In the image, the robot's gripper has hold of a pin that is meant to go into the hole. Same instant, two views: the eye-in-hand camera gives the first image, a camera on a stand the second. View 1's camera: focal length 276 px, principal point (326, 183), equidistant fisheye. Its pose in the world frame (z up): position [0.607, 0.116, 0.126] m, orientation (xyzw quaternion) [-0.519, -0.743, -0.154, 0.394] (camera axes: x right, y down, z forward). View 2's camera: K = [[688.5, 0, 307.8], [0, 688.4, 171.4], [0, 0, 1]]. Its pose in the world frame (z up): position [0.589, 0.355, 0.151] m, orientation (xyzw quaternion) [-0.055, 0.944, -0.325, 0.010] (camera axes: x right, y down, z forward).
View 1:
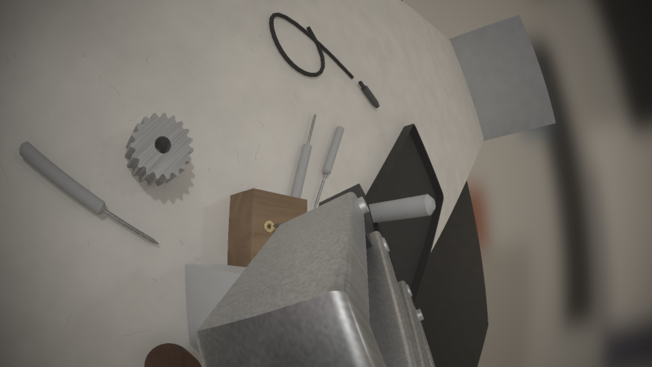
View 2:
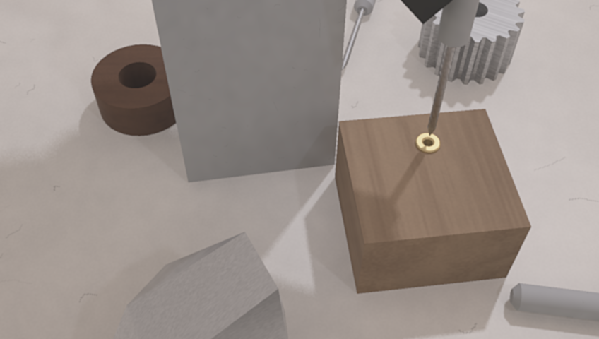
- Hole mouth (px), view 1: (269, 226)
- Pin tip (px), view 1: (272, 226)
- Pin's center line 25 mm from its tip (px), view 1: (299, 223)
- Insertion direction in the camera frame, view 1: [-0.74, 0.18, 0.64]
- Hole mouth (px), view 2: (428, 141)
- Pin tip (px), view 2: (429, 135)
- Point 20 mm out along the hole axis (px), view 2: (438, 97)
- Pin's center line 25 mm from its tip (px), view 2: (443, 77)
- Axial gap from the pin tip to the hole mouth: 2.9 mm
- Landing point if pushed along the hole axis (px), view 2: (428, 141)
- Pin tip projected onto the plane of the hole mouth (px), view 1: (269, 226)

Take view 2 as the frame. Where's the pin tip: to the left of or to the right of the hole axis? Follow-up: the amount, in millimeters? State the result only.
0.0 mm
